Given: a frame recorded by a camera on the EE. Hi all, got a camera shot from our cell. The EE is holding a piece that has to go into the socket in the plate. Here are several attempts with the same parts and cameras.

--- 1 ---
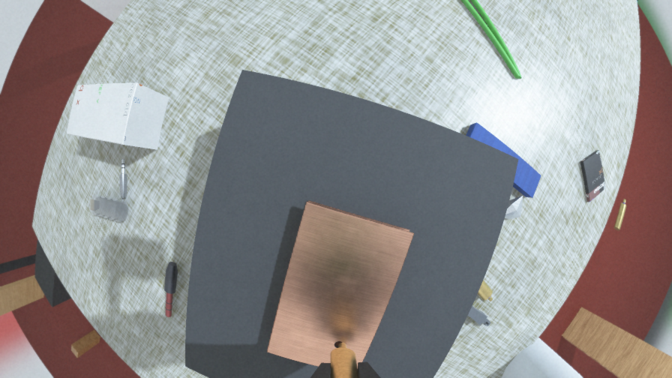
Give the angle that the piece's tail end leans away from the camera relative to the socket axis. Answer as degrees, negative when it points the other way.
1

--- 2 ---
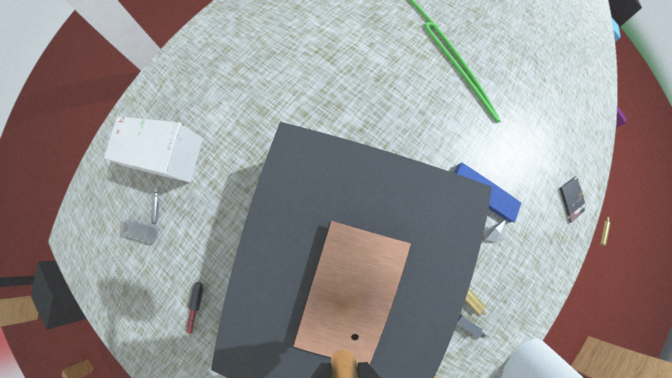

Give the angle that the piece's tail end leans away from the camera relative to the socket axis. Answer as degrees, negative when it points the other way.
-5

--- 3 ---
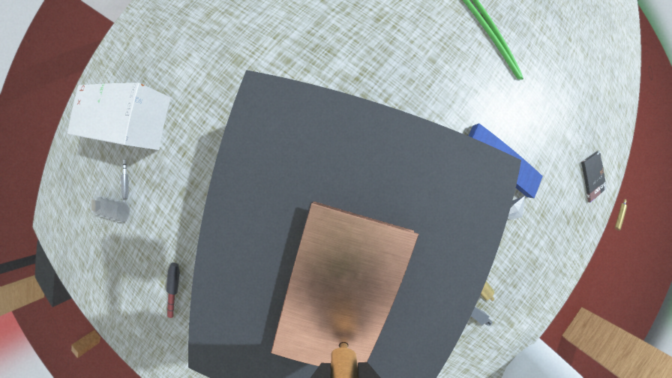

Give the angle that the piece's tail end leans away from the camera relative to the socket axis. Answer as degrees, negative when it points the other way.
0

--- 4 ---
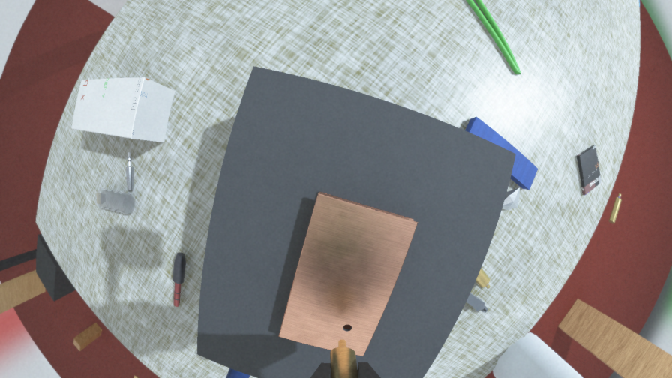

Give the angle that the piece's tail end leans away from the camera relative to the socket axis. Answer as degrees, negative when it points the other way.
8

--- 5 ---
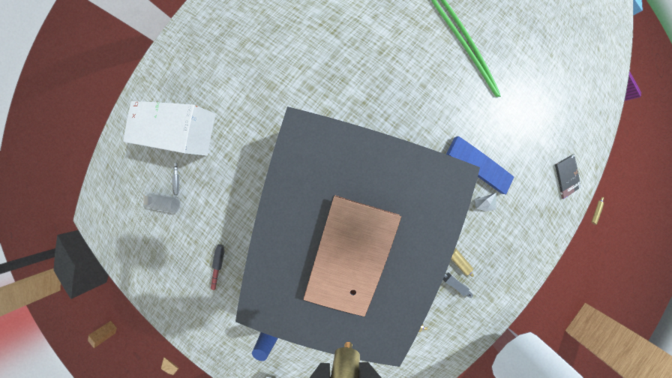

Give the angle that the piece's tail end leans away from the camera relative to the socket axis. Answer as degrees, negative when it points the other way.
1
